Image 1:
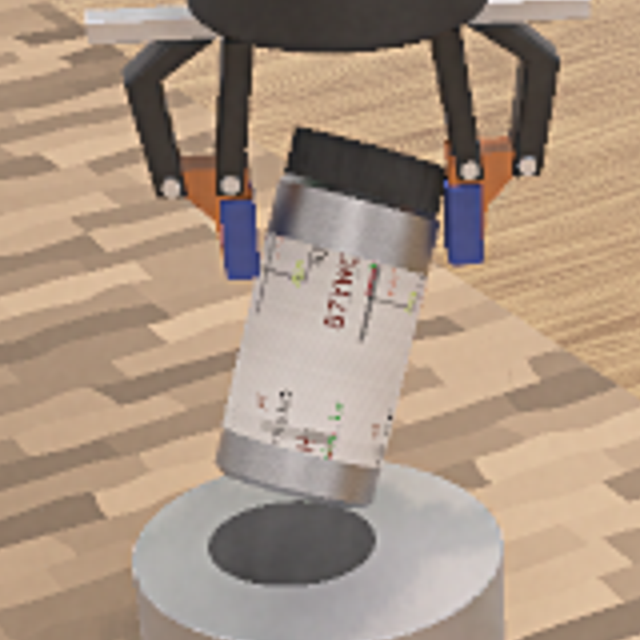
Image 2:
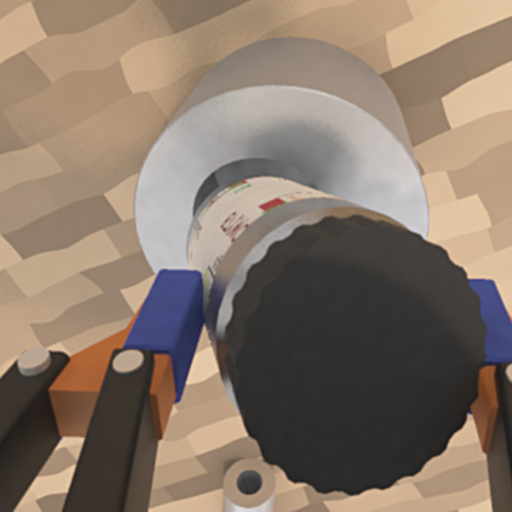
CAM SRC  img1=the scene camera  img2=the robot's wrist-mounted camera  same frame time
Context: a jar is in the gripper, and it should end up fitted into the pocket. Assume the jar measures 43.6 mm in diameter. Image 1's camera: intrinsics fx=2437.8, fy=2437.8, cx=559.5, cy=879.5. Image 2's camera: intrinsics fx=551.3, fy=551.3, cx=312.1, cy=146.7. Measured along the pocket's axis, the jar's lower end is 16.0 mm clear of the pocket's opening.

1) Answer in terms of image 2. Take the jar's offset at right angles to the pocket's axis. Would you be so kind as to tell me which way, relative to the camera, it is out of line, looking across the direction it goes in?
Toward the camera
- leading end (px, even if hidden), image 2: (257, 243)
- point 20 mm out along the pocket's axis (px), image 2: (251, 253)
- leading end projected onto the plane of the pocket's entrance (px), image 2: (263, 217)
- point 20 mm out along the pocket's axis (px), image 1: (287, 477)
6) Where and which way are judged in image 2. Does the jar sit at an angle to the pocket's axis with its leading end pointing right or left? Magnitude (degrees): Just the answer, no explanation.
13° left
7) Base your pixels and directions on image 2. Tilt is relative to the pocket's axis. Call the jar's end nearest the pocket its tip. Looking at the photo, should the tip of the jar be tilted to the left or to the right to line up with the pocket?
To the right.
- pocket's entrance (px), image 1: (292, 542)
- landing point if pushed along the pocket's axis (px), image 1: (296, 540)
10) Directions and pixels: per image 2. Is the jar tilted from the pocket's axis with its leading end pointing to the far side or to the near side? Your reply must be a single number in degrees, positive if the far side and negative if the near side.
26
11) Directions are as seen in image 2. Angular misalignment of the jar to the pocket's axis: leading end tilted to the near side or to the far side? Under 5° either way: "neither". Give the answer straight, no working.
far side
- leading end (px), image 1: (292, 489)
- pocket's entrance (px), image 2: (259, 218)
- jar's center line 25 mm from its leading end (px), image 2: (275, 262)
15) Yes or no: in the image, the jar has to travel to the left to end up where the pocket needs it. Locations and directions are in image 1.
Yes
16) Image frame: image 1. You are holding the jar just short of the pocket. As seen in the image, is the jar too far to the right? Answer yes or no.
Yes
